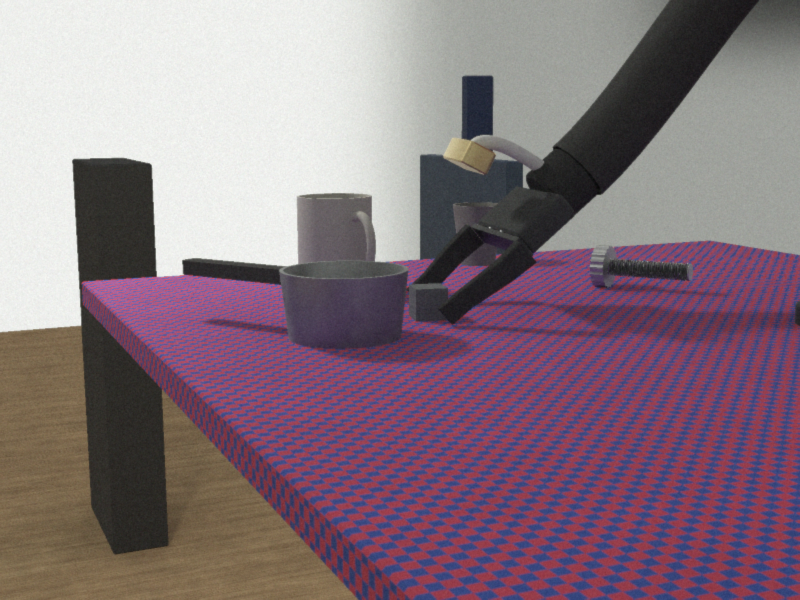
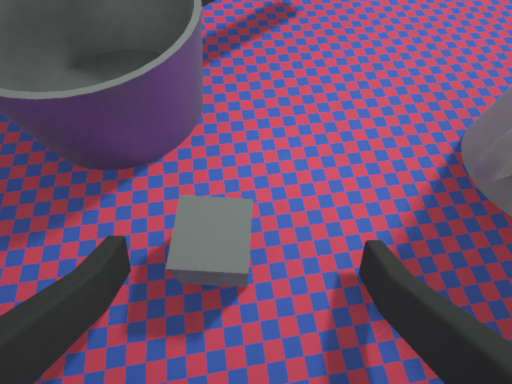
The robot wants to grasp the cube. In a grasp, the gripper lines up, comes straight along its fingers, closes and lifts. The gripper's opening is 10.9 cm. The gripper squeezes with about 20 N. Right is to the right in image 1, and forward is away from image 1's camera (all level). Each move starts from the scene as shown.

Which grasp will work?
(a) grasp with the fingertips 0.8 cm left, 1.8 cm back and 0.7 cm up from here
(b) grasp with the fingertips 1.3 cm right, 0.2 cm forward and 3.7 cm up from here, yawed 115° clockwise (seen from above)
(a)
